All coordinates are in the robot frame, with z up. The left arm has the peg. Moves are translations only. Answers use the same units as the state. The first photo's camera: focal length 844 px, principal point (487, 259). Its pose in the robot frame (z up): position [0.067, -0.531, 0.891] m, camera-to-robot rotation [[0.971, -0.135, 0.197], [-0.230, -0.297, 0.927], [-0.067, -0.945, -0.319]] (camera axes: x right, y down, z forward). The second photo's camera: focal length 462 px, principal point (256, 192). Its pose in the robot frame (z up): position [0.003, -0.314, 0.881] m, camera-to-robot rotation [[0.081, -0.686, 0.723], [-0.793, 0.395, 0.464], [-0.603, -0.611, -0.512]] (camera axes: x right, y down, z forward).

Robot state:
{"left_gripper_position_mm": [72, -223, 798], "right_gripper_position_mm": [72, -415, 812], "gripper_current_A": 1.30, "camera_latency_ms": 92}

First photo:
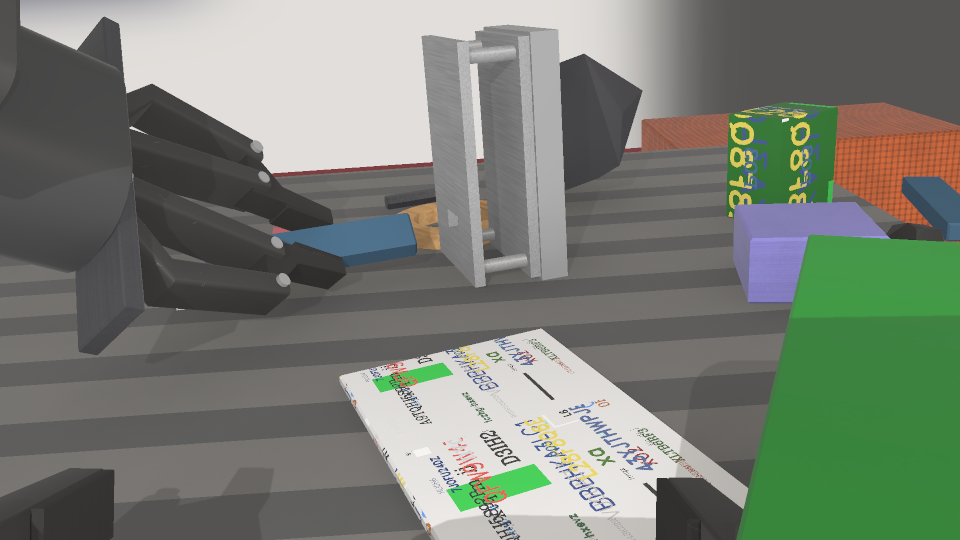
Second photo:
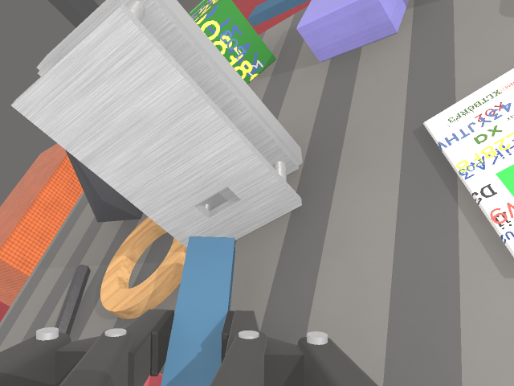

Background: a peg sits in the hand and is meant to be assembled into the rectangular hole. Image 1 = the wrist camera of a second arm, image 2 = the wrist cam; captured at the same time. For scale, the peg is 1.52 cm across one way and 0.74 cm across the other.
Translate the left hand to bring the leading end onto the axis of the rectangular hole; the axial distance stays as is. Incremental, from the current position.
[0, -3, 3]
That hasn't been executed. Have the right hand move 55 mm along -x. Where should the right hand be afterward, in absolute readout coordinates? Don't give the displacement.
[17, -415, 812]
